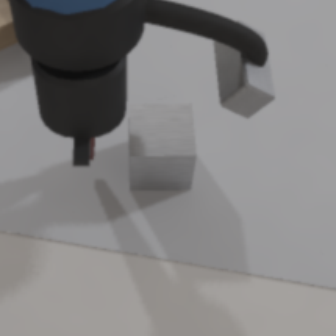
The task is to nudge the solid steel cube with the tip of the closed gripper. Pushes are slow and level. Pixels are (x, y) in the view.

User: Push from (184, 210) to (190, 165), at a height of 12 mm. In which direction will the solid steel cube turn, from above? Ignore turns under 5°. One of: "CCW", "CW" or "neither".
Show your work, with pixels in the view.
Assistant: In the view, it goes mostly up.
The center of mass is at (160, 147). Projected to the push's height, it's at (159, 155).
The push's line passes right of the center of mass.
Pushing up, right of the center of mass, turns it counterclockwise.
Answer: CCW
